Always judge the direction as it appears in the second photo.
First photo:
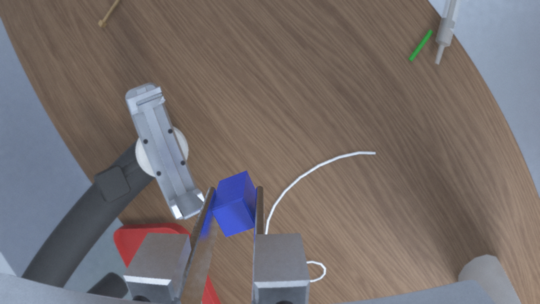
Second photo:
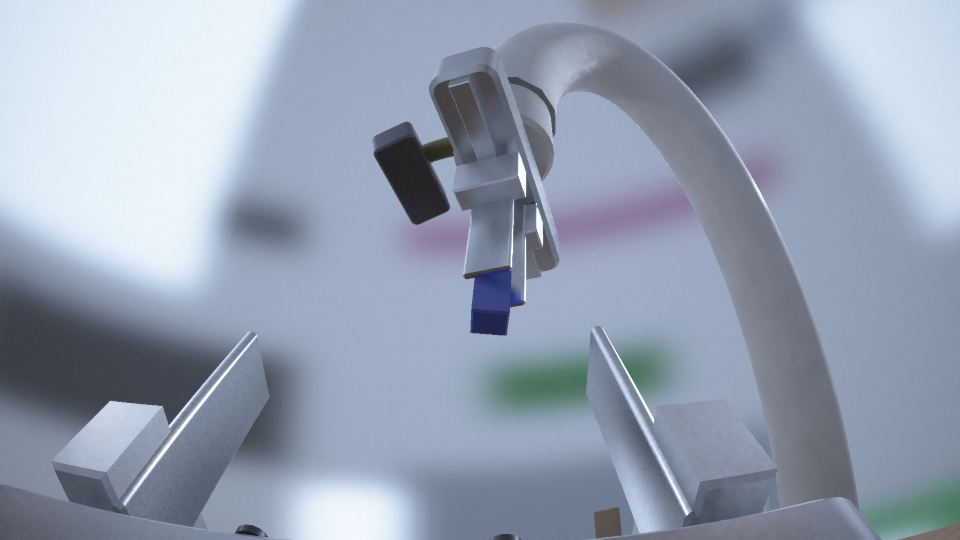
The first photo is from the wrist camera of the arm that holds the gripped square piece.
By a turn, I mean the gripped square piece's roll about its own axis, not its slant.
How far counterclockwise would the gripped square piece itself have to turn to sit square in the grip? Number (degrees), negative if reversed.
21
